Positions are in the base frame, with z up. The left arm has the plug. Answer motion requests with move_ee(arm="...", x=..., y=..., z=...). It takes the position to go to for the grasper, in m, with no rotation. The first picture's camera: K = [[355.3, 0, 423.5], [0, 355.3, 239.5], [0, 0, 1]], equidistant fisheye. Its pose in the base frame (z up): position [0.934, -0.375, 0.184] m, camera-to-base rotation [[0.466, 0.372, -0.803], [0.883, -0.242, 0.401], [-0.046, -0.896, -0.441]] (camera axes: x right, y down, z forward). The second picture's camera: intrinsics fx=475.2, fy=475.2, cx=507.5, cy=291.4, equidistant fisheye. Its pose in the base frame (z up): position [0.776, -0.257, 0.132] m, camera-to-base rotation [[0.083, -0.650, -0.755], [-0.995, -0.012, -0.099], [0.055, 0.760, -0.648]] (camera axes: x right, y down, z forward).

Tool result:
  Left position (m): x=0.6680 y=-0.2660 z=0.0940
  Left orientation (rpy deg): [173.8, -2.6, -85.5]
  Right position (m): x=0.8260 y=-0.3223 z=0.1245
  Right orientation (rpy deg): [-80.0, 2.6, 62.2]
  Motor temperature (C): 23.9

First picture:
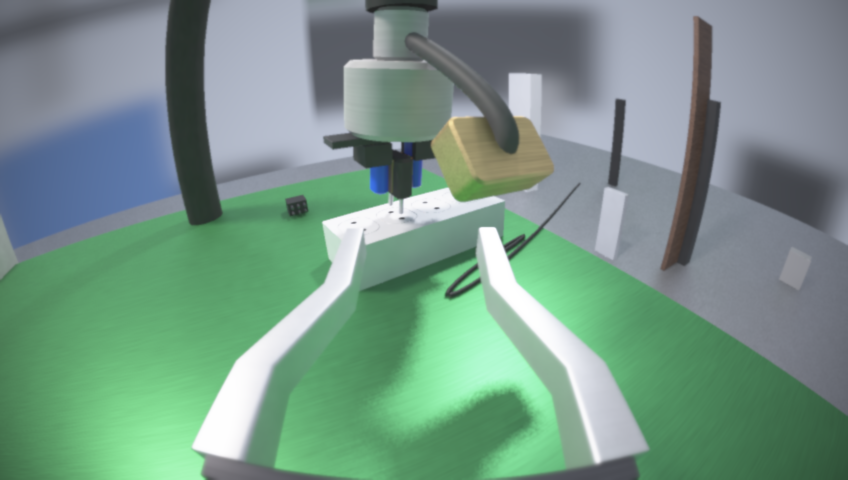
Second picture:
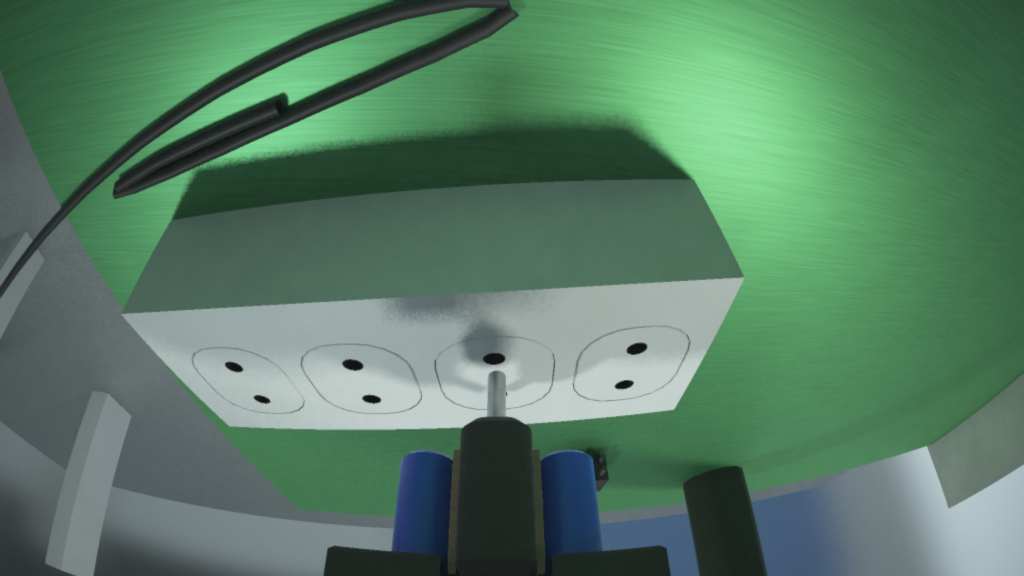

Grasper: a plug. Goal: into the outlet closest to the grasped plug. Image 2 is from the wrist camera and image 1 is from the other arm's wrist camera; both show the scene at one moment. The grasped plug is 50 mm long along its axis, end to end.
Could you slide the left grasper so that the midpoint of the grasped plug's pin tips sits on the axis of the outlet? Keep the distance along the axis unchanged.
move_ee(arm="left", x=0.6677, y=-0.2659, z=0.0940)
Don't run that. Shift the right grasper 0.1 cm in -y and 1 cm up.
move_ee(arm="right", x=0.8260, y=-0.3233, z=0.1345)
